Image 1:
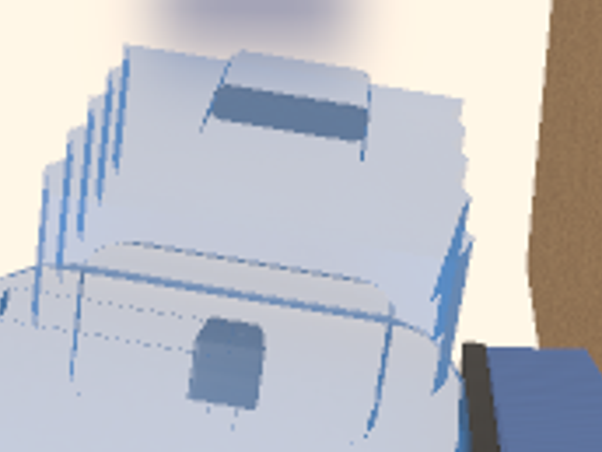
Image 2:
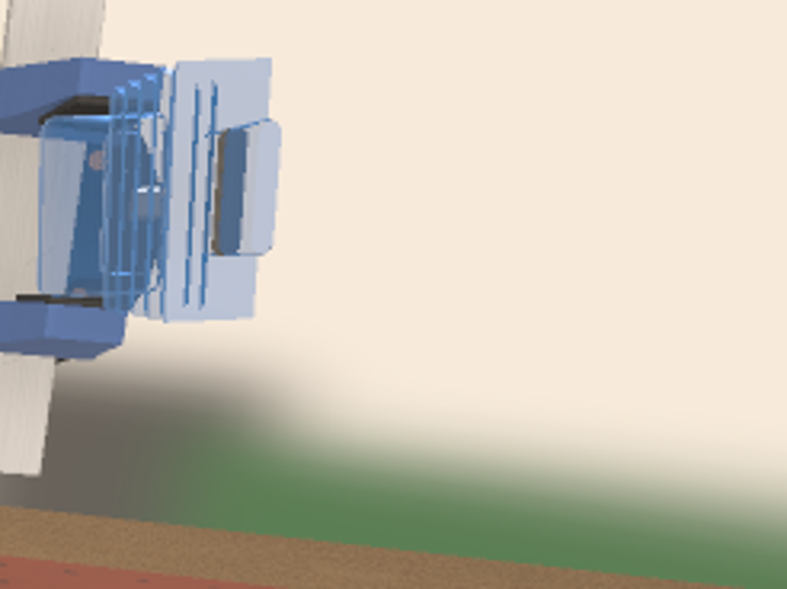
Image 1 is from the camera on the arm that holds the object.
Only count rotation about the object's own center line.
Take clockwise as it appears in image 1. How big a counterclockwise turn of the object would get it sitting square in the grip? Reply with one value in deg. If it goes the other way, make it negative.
+8

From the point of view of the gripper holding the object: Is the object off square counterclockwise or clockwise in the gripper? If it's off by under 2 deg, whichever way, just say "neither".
Clockwise
